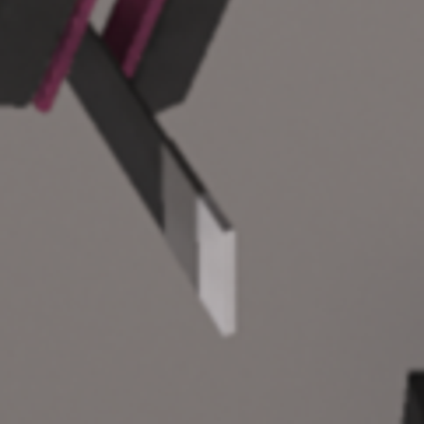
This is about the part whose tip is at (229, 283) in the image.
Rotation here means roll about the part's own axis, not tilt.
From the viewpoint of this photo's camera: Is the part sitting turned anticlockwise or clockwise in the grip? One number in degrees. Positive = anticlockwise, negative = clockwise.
26.6

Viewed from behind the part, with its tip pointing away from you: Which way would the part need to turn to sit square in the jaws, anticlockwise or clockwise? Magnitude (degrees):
26.6° anticlockwise

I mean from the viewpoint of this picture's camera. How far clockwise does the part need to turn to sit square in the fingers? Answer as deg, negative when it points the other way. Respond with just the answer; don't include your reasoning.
26.6
